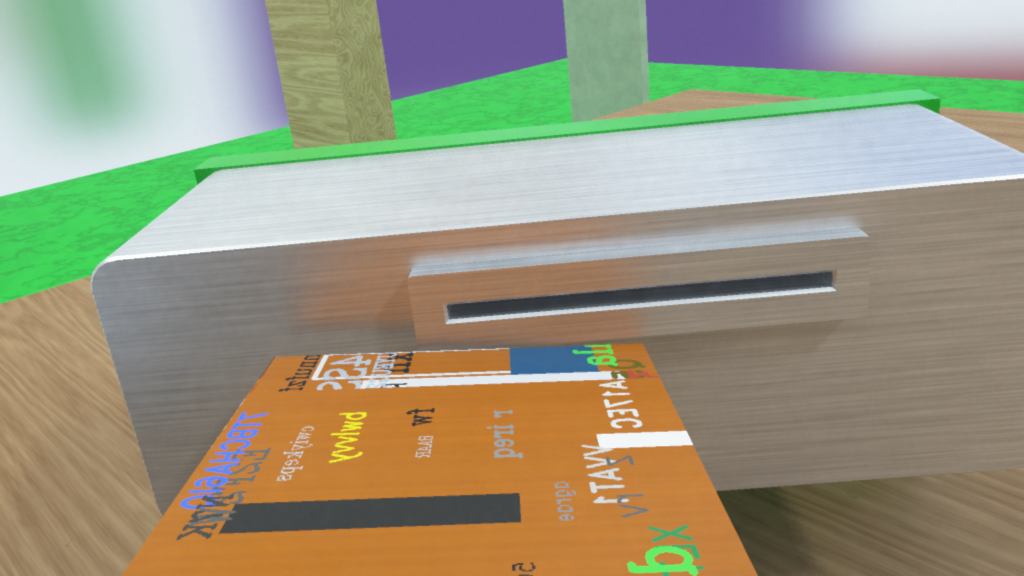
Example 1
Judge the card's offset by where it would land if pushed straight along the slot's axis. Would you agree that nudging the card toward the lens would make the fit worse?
No
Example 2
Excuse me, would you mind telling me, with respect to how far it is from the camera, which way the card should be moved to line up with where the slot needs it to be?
Nearer the camera
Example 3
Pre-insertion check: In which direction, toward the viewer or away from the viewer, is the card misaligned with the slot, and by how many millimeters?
Away from the viewer, 6.8 mm
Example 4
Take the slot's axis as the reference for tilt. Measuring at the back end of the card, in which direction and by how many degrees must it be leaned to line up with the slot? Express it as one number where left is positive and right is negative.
+2°
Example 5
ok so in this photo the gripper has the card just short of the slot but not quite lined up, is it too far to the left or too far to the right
too far to the left
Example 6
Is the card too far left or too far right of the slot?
left
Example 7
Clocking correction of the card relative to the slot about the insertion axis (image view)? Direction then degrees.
CCW 4 deg
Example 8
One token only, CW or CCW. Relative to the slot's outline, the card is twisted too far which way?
CW
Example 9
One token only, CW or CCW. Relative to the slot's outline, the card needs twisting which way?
CCW
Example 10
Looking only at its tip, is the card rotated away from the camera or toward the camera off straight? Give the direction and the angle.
Away from the camera, 7°
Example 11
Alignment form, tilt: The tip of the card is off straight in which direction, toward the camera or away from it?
The tip is off straight by 7° away from the camera.
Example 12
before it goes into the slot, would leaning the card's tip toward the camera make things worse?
no
